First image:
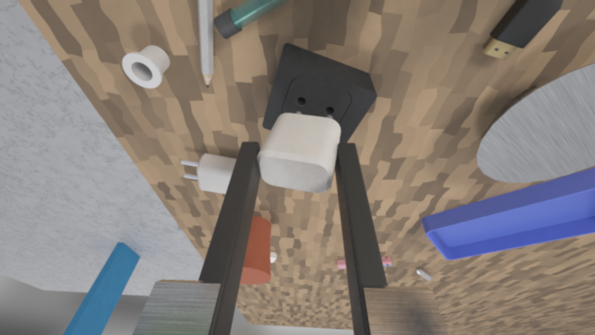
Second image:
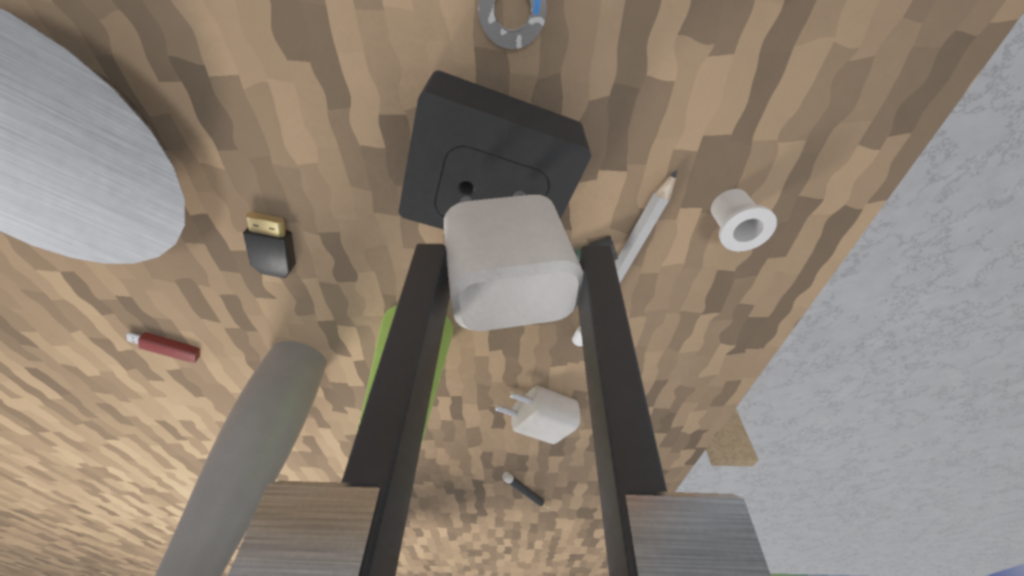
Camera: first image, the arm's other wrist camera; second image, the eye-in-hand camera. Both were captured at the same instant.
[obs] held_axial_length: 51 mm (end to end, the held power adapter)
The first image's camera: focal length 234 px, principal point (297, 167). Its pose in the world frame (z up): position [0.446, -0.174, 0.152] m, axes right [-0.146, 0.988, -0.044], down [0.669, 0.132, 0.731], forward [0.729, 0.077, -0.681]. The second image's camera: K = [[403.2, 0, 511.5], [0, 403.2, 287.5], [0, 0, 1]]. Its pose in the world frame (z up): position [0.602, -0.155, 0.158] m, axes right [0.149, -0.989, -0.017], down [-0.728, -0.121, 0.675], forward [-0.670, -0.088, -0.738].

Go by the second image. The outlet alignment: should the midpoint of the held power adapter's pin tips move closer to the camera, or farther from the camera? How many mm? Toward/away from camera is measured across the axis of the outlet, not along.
farther, 2.8 mm

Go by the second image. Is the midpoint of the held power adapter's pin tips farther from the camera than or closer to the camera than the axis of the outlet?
closer

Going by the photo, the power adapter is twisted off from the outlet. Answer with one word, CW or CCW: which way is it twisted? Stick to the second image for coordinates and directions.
CCW

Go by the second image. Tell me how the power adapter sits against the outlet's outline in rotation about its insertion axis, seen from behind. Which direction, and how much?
Counterclockwise, 19.3 degrees

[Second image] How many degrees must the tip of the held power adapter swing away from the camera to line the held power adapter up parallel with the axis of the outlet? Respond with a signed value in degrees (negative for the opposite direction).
1.1

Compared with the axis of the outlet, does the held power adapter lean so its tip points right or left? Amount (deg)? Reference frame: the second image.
left, 11.2°

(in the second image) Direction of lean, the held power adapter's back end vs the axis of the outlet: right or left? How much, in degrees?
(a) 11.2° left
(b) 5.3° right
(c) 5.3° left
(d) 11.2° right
d

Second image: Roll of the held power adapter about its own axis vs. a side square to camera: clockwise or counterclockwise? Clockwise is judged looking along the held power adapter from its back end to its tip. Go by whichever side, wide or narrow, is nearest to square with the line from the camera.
clockwise
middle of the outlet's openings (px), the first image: (315, 106)
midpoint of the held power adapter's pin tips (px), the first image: (313, 116)
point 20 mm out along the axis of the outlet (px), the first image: (315, 126)
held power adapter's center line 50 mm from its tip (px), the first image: (293, 173)
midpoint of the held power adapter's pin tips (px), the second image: (492, 198)
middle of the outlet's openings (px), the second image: (491, 196)
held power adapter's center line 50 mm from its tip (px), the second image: (518, 299)
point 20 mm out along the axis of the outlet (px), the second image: (487, 226)
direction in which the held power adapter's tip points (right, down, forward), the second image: [-0.17, -0.70, 0.70]
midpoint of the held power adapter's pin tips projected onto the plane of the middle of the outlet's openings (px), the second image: (493, 189)
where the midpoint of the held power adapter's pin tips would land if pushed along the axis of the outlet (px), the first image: (313, 110)

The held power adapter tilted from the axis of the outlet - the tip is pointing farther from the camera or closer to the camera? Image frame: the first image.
farther

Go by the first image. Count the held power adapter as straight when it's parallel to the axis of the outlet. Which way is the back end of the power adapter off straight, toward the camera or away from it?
Toward the camera, by 3.2°.
